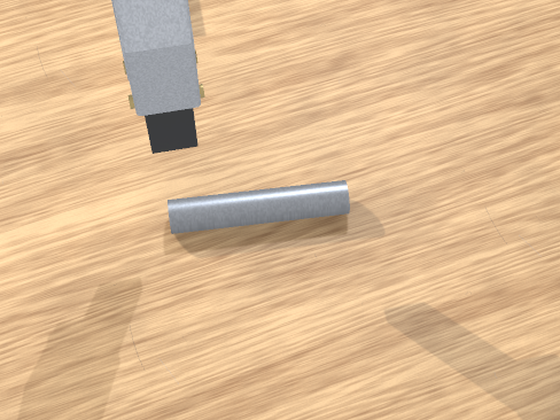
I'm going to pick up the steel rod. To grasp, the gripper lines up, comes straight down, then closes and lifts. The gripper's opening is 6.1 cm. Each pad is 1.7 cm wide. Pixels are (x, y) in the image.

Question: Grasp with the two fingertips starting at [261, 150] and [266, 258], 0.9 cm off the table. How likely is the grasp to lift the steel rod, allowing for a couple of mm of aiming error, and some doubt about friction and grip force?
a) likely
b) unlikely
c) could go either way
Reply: c
